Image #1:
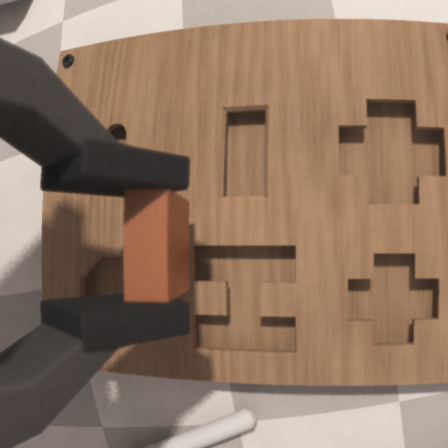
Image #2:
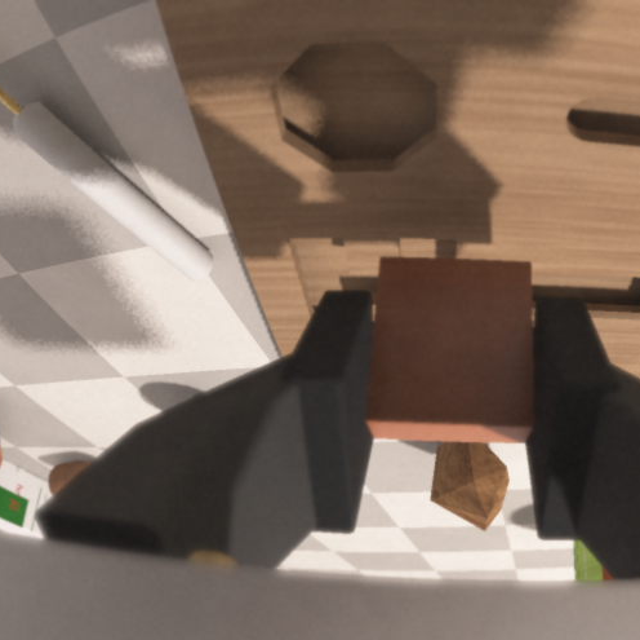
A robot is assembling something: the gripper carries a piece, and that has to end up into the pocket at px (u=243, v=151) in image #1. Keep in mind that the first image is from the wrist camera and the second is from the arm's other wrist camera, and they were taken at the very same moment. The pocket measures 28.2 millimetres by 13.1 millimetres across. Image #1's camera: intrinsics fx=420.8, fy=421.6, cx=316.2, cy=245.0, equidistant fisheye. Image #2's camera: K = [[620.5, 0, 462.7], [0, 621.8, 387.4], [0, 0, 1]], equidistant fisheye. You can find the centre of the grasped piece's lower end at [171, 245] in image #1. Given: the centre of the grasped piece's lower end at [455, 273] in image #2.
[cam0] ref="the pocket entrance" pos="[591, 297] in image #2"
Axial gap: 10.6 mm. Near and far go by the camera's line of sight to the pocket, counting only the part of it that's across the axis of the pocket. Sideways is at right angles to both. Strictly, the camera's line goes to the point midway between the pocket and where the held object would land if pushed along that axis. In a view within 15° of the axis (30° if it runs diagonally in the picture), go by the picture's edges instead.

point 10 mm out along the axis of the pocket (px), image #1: [236, 143]
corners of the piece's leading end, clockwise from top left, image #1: [154, 201], [189, 201], [189, 289], [154, 289]
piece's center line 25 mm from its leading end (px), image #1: [149, 245]
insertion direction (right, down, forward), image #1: [0.04, 0.01, 1.00]
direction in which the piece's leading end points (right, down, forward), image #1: [-0.13, 0.00, 0.99]
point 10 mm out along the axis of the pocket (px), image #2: [595, 335]
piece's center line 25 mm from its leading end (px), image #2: [450, 408]
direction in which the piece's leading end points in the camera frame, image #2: [0.03, -0.95, 0.32]
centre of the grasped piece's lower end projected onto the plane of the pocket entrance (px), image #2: [456, 229]
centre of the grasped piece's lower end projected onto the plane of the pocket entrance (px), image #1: [183, 245]
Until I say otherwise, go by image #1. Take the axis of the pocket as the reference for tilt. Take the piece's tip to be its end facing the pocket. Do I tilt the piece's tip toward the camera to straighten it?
Yes.
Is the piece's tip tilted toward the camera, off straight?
No.
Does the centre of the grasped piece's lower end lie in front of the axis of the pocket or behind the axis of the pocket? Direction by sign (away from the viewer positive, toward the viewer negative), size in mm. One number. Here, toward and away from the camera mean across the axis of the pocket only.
6.3
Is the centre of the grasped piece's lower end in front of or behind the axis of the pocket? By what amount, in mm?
behind, 6.3 mm
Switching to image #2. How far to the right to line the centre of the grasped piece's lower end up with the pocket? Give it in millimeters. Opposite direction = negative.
26.2
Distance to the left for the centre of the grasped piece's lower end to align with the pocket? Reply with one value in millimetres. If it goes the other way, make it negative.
-26.2
